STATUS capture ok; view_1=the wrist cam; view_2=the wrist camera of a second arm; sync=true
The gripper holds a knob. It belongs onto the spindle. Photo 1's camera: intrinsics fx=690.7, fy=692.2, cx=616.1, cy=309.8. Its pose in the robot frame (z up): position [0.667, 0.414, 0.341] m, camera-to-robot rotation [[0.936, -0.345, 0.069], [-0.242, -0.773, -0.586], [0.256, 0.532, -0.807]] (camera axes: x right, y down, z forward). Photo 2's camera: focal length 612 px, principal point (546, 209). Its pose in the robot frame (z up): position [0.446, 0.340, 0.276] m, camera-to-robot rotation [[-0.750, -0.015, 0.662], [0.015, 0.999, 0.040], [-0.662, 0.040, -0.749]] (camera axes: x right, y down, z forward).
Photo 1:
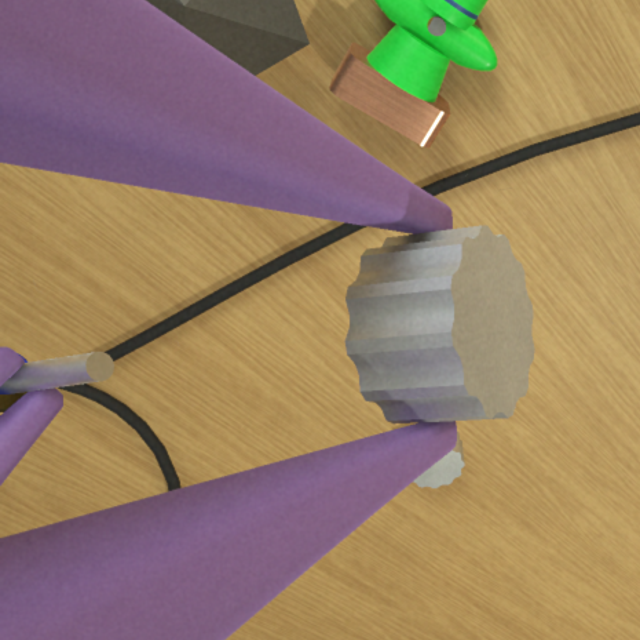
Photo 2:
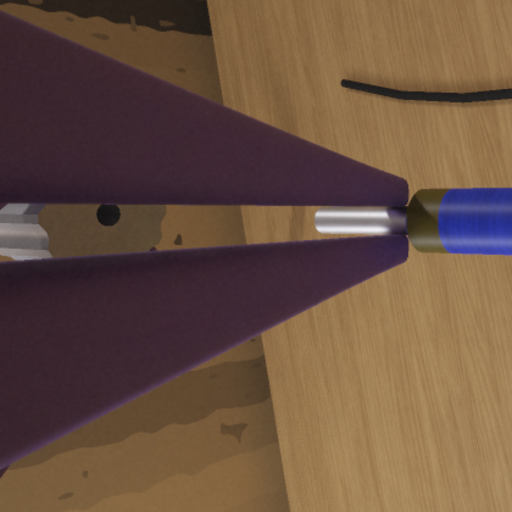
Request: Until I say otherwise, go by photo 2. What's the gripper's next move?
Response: Swing the knob's tail end 4 degrees further from the camera, pivoting on its leading end. Move the knob 1.1 mm toward the bottom of the picture and 1.2 mm further from the camera. Then push it straight on.
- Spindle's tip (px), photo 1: (100, 366)
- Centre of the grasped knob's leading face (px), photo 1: (403, 330)
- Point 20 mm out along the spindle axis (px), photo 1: (180, 354)
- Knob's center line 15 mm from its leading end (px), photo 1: (478, 324)
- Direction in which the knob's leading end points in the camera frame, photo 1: [-0.96, 0.08, 0.26]
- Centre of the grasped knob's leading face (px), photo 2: (108, 214)
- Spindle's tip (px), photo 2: (324, 220)
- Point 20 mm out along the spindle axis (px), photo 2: (256, 219)
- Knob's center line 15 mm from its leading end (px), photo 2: (67, 213)
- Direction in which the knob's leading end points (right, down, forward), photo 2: [0.95, 0.01, -0.30]
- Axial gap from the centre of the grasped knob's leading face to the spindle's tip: 69.3 mm
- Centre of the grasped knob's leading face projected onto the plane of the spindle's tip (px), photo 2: (320, 215)
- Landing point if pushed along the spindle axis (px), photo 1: (100, 374)
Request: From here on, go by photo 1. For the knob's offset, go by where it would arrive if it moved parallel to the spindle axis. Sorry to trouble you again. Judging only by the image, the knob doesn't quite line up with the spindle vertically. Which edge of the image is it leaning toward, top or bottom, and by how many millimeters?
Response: Bottom, 1.6 mm
